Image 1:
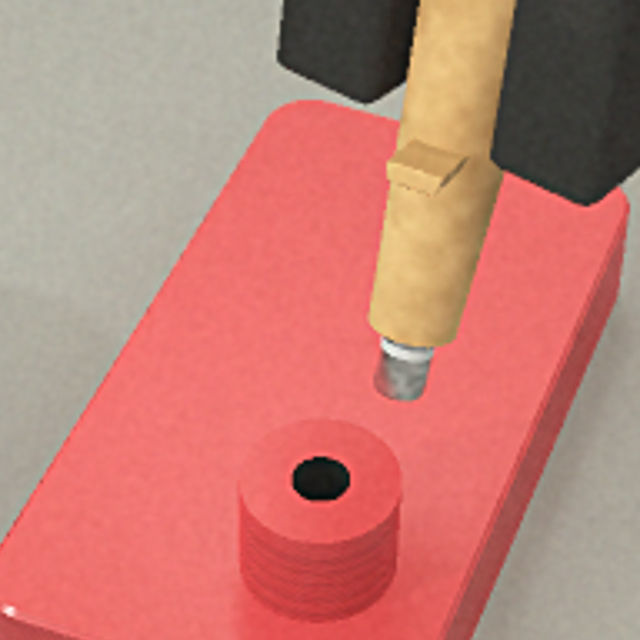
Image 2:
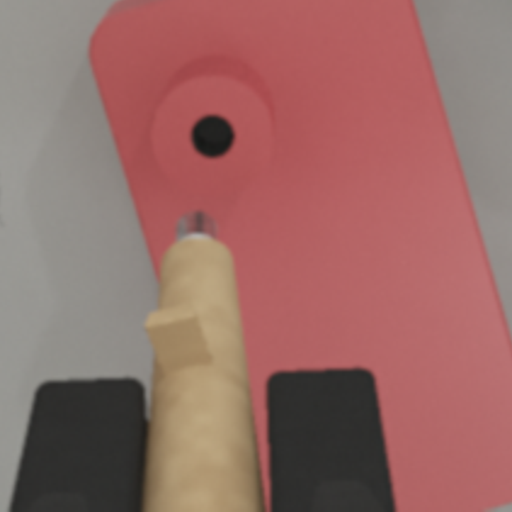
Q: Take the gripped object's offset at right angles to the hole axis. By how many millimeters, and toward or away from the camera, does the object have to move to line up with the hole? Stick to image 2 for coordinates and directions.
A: 7.9 mm toward the camera.
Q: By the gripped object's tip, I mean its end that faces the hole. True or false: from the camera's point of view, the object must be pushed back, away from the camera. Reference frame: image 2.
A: False
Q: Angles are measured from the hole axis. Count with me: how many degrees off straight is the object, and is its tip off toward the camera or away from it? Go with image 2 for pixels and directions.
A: 21 degrees, toward the camera.
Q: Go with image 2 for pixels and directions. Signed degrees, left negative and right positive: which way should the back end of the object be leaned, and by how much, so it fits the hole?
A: -8°
